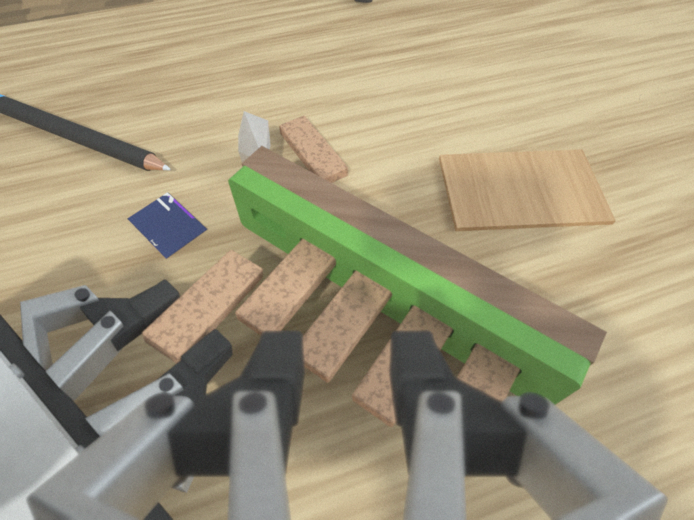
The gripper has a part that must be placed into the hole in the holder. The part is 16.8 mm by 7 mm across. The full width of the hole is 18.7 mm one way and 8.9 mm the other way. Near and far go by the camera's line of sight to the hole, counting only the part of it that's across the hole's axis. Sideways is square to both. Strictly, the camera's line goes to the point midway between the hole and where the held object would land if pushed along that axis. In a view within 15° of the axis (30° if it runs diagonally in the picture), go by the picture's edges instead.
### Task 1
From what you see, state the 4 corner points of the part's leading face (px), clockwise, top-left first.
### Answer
(231, 249), (262, 268), (262, 277), (231, 258)

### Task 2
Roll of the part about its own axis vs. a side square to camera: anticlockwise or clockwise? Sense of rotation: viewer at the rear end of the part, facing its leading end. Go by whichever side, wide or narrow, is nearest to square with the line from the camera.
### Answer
Anticlockwise

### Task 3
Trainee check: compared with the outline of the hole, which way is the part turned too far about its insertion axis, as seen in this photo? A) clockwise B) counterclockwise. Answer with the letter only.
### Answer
A

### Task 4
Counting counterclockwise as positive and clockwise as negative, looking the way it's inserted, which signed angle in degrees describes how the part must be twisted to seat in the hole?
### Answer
6°

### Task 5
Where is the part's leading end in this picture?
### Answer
(246, 263)

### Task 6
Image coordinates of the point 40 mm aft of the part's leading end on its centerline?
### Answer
(177, 333)

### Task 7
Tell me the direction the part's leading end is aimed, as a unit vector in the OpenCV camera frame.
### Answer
[0.49, -0.63, 0.61]

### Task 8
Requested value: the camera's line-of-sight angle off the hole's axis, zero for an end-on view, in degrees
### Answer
67°

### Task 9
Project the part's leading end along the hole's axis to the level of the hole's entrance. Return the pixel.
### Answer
(277, 231)

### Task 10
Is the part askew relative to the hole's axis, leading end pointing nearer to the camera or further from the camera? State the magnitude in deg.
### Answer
Further, 11°

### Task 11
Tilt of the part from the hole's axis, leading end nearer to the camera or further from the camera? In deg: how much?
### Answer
Further, 11°

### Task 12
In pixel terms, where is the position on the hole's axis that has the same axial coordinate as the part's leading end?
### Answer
(237, 254)

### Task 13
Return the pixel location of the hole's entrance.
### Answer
(268, 223)
